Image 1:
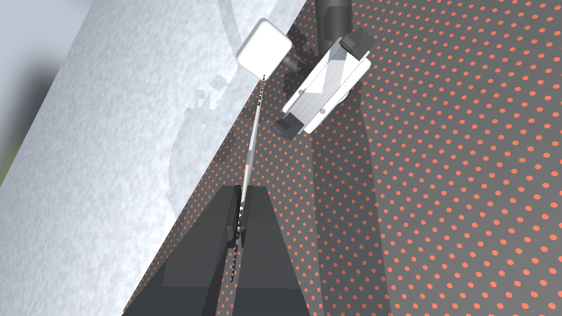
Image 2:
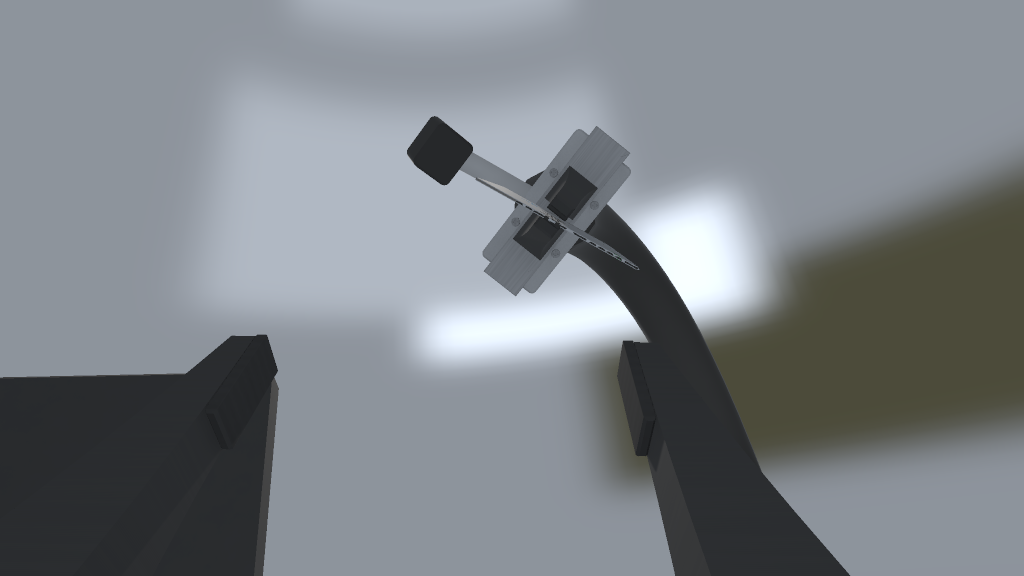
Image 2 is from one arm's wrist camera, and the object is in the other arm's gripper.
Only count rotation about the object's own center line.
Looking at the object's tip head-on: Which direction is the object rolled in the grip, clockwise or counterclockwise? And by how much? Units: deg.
9° counterclockwise
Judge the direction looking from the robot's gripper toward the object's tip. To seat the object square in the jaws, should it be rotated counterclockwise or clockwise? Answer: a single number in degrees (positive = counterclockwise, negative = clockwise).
9
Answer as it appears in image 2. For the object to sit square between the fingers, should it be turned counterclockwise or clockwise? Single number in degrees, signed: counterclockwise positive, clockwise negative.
-9
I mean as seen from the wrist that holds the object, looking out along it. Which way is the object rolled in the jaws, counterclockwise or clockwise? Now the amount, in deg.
9° clockwise
